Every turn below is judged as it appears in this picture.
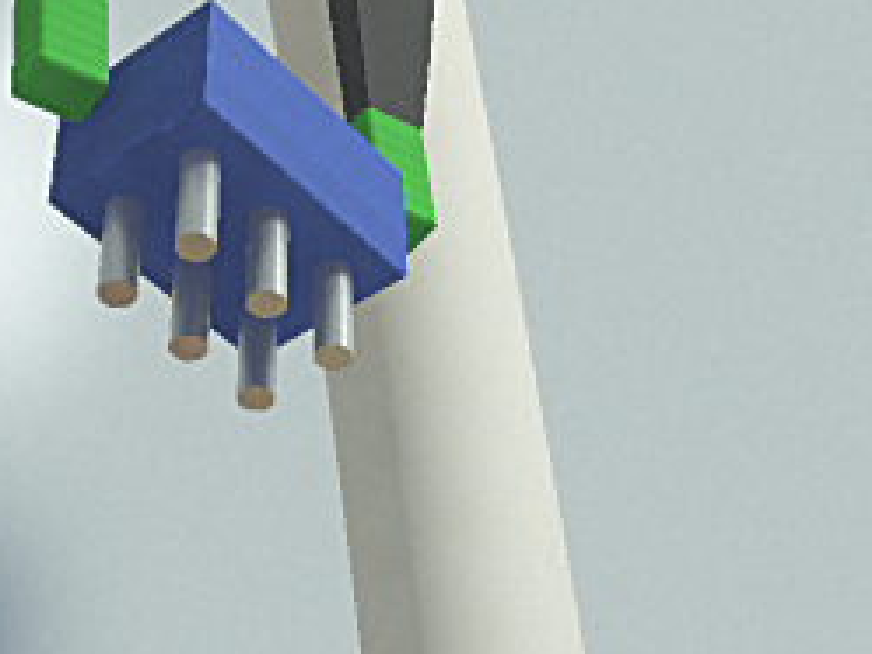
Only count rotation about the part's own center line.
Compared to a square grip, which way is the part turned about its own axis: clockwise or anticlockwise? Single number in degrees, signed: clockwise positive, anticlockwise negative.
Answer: 16
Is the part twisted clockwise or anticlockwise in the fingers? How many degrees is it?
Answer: Clockwise, 16°
